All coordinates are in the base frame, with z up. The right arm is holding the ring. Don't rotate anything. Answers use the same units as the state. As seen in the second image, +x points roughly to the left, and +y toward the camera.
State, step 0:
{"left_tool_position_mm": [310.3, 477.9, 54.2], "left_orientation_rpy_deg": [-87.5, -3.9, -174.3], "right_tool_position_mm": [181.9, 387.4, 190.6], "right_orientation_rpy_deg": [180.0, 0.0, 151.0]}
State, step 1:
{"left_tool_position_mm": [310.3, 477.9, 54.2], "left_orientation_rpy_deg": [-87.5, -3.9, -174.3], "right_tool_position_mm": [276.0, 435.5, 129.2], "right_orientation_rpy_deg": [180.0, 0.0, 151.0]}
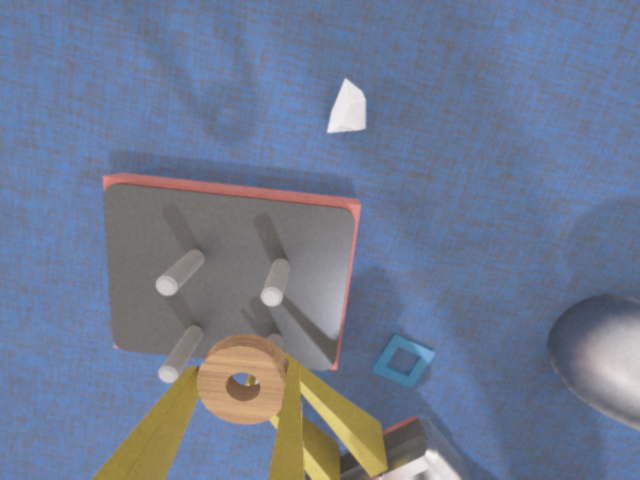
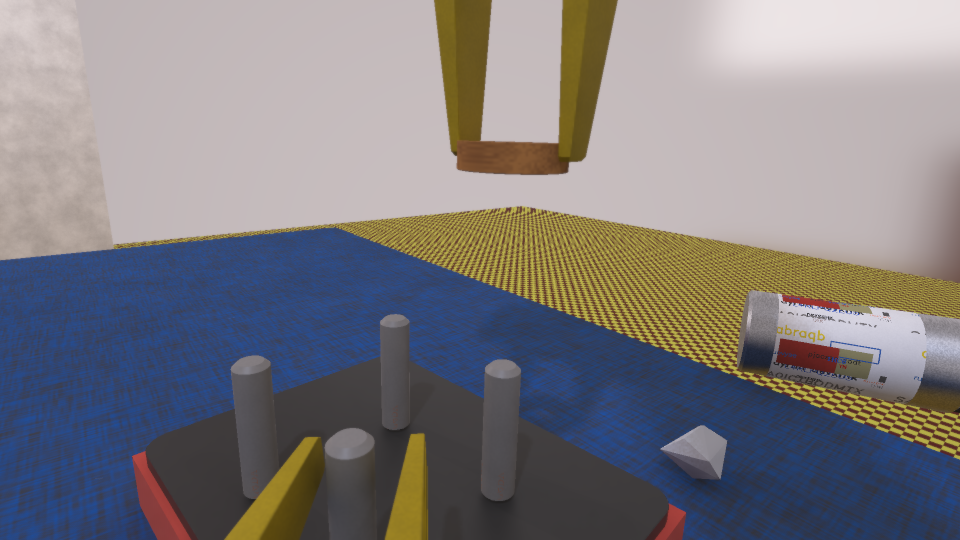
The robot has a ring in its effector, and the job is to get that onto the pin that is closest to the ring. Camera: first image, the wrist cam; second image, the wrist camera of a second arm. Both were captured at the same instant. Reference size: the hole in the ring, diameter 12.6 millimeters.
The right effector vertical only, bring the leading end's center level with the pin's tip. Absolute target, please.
[276.0, 435.5, 65.1]
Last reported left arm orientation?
[-87.5, -3.9, -174.3]
